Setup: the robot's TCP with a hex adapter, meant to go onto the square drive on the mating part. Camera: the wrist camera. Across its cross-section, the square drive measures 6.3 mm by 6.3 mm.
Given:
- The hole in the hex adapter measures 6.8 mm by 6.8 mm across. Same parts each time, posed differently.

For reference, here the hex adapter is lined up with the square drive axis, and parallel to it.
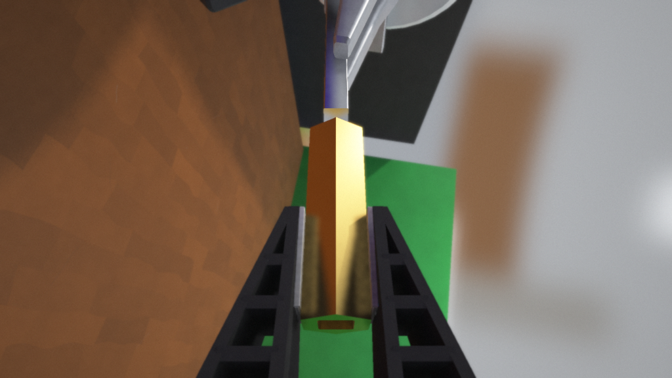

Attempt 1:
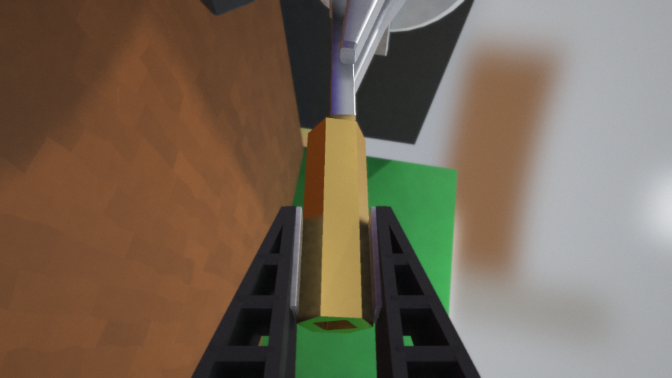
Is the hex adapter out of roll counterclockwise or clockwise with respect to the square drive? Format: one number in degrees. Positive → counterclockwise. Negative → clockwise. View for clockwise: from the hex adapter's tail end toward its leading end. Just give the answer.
21
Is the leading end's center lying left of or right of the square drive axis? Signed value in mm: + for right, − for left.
-2
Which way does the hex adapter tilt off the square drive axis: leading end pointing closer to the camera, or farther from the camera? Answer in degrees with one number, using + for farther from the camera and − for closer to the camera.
-1

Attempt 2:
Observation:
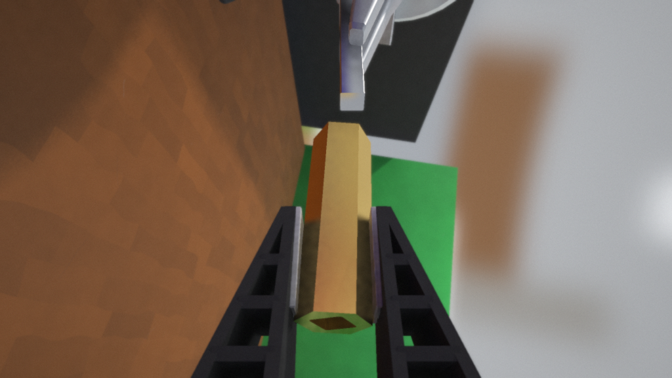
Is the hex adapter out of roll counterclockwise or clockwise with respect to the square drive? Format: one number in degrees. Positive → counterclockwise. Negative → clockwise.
27
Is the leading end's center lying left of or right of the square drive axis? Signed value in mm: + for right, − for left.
-3
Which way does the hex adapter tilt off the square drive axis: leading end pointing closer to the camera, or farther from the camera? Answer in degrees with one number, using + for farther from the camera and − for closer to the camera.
3

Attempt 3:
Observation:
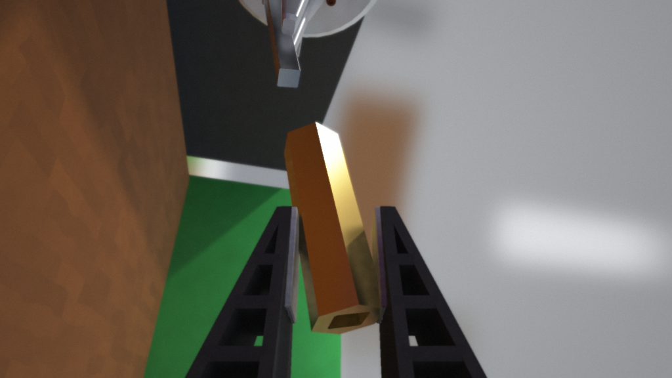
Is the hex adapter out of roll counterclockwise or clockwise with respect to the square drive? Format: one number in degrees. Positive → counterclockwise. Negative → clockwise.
0
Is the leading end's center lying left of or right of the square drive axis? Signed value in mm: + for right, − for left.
2
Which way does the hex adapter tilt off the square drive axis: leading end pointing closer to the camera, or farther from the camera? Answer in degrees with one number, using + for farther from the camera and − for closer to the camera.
0

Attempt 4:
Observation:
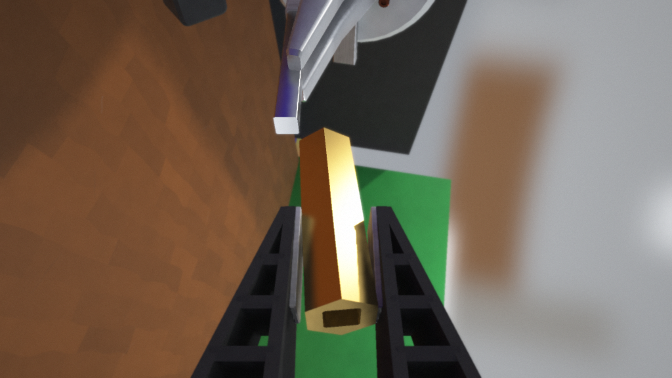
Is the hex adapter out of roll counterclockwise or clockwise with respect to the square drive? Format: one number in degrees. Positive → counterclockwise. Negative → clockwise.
0
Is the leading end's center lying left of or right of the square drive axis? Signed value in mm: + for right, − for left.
10
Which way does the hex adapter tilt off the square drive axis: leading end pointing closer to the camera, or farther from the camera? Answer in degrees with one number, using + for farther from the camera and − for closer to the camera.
9

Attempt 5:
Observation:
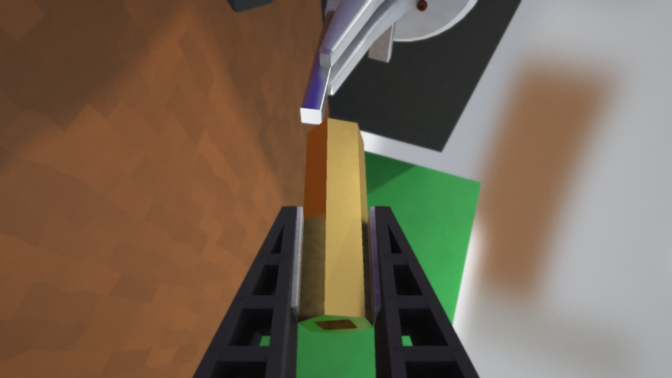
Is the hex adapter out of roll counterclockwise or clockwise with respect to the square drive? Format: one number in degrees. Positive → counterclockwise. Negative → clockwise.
16
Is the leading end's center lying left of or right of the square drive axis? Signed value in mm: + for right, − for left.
8
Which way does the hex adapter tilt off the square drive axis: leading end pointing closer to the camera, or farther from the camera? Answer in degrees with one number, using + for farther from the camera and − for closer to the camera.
2

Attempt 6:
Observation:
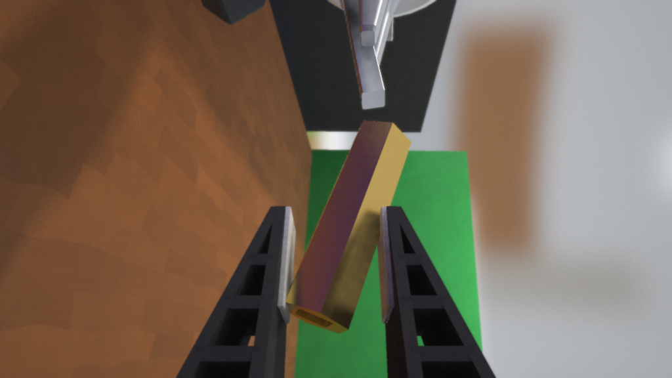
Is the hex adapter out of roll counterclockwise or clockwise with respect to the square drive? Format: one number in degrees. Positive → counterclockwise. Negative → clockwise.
-19
